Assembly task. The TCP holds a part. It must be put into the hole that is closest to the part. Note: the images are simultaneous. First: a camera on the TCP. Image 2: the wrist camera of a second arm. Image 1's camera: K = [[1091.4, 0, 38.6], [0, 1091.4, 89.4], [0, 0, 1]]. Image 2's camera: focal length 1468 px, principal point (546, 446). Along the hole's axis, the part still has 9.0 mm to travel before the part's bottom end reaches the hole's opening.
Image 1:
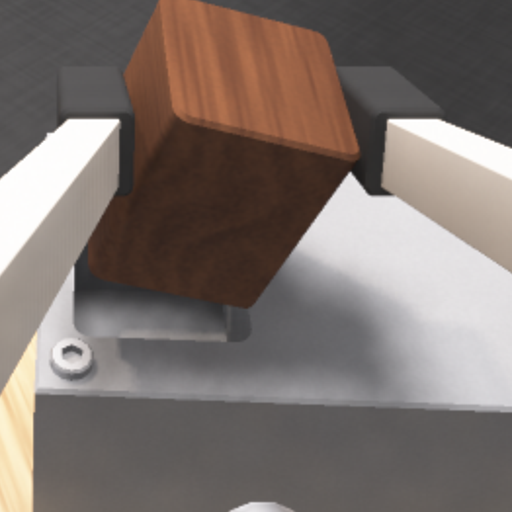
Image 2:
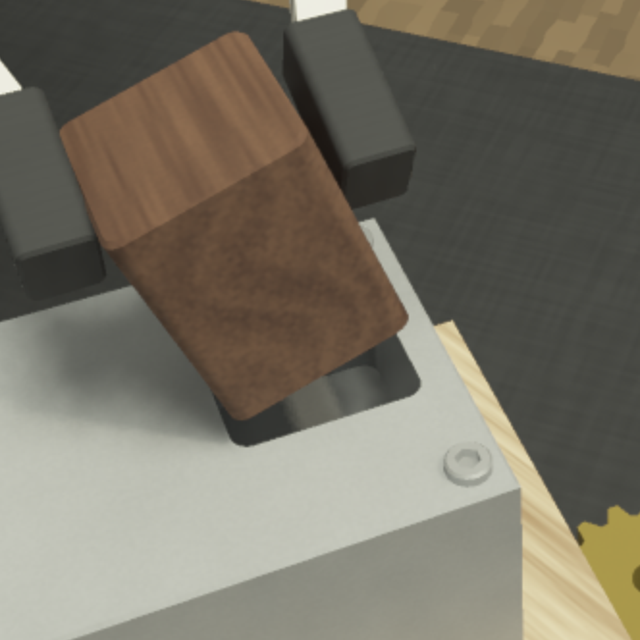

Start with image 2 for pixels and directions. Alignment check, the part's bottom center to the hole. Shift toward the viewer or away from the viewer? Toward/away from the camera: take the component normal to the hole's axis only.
away
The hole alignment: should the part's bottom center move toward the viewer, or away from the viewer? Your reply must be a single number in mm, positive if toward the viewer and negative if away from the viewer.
-1.3
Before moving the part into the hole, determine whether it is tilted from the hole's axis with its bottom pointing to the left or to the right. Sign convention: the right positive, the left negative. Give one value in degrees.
17
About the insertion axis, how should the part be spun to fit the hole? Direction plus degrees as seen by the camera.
CW 2°
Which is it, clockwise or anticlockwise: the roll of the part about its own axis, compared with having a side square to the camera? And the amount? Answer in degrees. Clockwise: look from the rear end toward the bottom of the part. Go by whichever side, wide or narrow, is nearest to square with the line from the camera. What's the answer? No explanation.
clockwise, 3 degrees
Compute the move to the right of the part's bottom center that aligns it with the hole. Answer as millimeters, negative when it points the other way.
0.2
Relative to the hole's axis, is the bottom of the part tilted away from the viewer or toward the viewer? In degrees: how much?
0 degrees
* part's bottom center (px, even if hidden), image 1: (165, 228)
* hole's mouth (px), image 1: (158, 271)
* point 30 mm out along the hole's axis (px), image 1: (175, 134)
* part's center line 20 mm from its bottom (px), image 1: (214, 144)
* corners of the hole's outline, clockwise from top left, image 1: (75, 208), (235, 214), (253, 342), (73, 335)
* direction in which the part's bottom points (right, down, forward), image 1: [-0.30, 0.71, 0.64]
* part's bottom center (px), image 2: (294, 316)
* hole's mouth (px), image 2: (302, 354)
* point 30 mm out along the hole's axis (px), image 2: (274, 194)
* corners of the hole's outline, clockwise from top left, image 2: (182, 318), (362, 267), (427, 391), (235, 451)
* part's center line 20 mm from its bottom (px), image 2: (231, 218)
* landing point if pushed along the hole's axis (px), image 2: (301, 360)
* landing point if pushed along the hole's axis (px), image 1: (160, 266)
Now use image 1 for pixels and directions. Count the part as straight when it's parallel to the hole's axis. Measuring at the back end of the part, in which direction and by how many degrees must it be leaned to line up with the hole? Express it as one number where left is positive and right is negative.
+17°
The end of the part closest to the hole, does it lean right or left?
It leans left.
